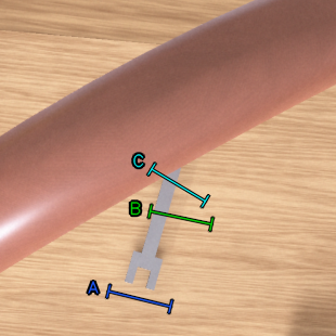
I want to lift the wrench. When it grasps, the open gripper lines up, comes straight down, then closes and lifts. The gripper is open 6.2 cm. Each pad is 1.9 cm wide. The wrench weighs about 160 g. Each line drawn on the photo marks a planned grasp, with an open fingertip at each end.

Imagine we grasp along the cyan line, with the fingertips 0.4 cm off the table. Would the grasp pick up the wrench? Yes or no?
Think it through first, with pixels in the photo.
Open fingertips: [151, 169] and [205, 201]
Way in: clear.
The fingers overlap it by 0.4 cm from their tips.
Width at the pads: 1.6 cm
Once gripped, the pads press on it head-on.
Weight: about 160 g
Center of mass: [160, 213], 3.5 cm horizontally from the middle of where it's gripped
The pads can hold that.
Answer: Yes
